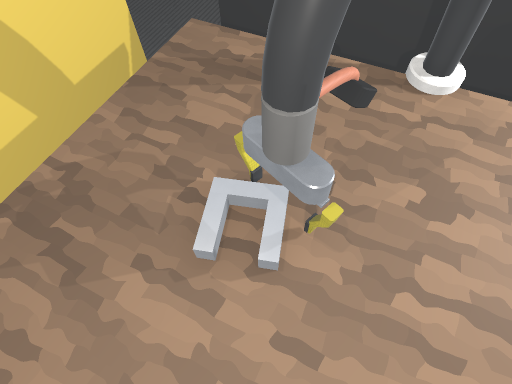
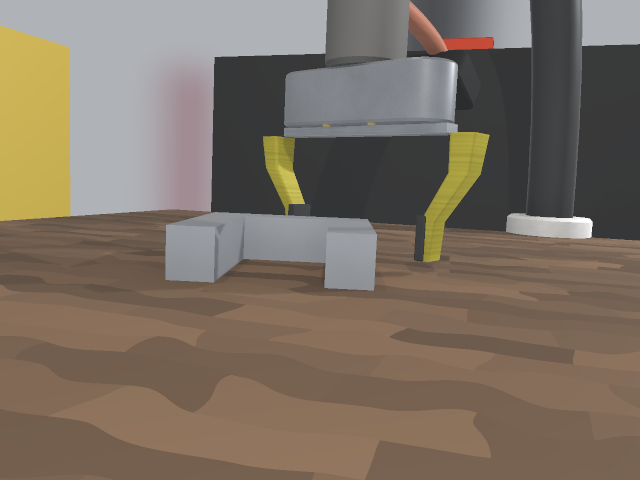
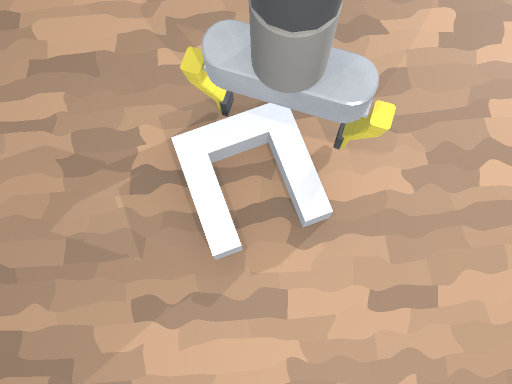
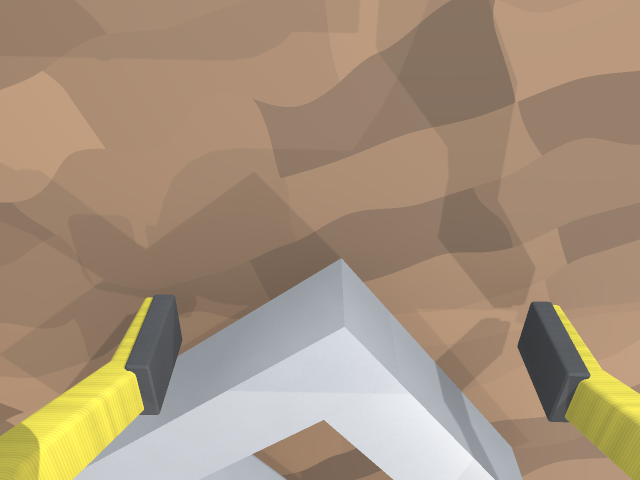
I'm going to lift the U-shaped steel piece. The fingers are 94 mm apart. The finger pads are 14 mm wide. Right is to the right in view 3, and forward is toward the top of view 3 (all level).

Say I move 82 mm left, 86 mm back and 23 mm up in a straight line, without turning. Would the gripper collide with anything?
Yes
